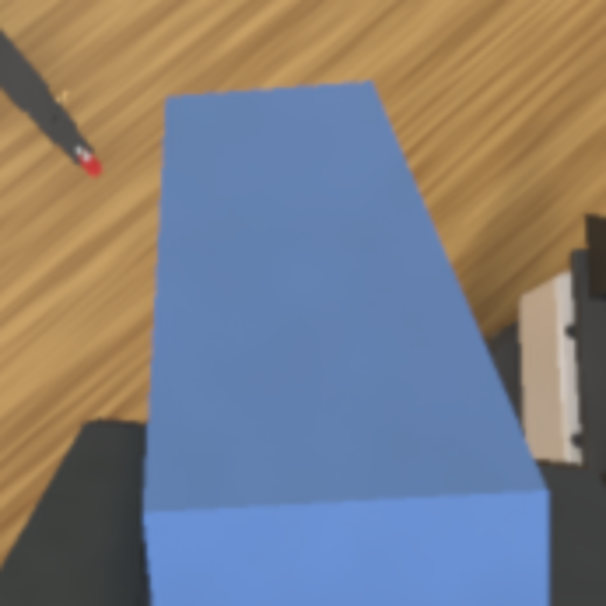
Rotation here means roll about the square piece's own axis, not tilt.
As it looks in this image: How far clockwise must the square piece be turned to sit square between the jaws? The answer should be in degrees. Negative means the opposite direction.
9.8
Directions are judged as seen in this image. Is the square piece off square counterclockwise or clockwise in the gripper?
counterclockwise
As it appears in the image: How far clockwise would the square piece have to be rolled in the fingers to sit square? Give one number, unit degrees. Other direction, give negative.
9.8
